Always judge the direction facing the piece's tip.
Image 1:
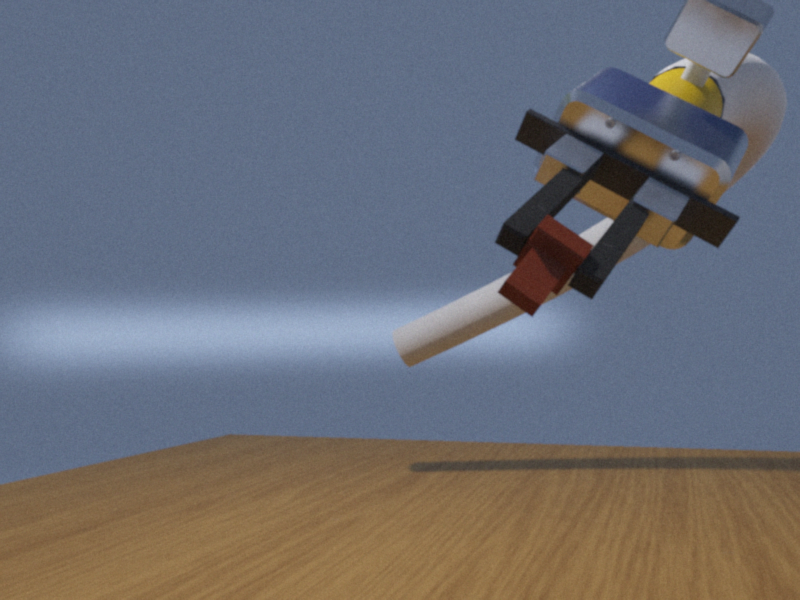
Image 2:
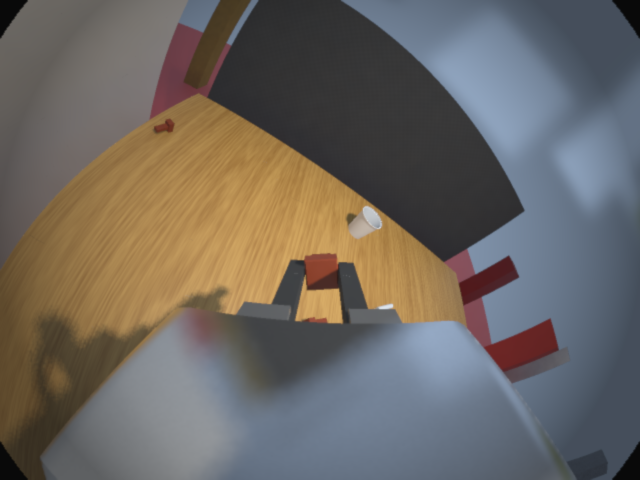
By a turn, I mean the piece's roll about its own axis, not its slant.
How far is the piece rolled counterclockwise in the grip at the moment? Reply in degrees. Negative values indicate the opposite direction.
-6.4

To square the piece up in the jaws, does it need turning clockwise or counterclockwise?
Counterclockwise
